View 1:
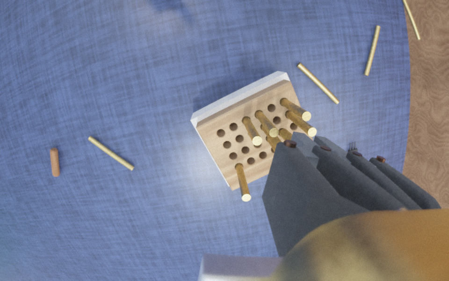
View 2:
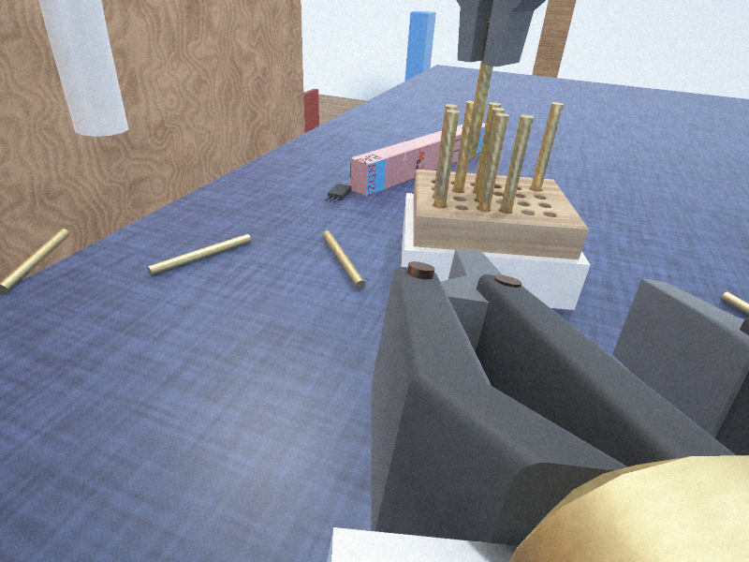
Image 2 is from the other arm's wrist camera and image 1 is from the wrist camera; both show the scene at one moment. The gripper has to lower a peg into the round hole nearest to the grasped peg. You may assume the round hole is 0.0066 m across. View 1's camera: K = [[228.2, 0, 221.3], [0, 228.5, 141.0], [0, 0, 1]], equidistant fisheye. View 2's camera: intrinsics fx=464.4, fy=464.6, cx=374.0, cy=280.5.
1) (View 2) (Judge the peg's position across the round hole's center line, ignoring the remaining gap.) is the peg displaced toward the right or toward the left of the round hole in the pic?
toward the right
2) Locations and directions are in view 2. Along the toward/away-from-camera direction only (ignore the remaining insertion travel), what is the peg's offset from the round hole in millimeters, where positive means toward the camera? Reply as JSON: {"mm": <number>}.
{"mm": -3}
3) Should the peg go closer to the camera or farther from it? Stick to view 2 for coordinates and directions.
Closer
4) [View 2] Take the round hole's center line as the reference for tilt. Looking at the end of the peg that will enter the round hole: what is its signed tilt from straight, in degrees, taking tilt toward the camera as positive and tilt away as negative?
-4°
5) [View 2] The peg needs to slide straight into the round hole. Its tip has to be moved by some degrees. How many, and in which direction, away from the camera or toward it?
4 degrees, toward the camera.
